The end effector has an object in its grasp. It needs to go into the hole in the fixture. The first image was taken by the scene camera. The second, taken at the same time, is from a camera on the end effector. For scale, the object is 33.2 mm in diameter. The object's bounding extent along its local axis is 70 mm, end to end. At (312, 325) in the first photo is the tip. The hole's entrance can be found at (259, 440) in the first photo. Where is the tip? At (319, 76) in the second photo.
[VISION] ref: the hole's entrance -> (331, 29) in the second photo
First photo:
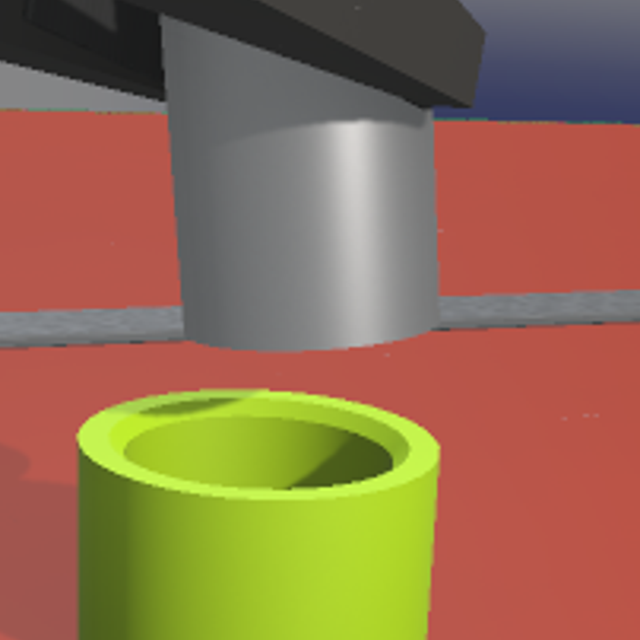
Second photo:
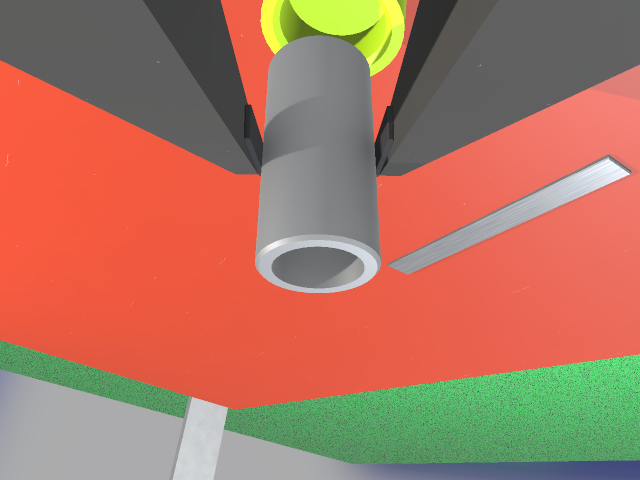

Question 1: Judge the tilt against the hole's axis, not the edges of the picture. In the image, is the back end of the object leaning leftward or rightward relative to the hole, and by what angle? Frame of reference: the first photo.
Leftward, 6°
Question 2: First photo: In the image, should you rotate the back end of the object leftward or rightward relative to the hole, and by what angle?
Rightward, 6°
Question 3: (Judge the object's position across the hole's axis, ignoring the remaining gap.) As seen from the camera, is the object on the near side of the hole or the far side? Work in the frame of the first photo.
far
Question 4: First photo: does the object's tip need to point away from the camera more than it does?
yes
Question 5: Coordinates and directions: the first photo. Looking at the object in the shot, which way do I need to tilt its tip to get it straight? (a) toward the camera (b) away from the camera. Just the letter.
b
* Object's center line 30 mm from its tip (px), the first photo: (298, 84)
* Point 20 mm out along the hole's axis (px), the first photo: (265, 288)
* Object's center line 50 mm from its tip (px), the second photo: (318, 205)
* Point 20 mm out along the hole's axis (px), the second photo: (324, 73)
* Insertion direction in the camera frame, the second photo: [0.12, -0.86, 0.49]
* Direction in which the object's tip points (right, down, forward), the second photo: [0.00, -0.87, 0.49]
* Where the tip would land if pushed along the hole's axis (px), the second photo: (324, 46)
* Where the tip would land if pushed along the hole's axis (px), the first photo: (307, 433)
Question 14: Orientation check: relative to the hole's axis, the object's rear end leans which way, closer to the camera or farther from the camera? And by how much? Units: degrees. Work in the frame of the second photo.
Closer, 1°
